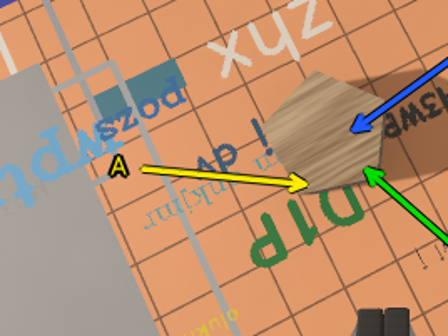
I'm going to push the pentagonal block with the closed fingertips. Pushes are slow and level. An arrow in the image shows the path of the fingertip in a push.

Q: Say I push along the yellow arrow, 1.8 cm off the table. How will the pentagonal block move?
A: It slides, and turns counterclockwise by about 25° (seen from above).
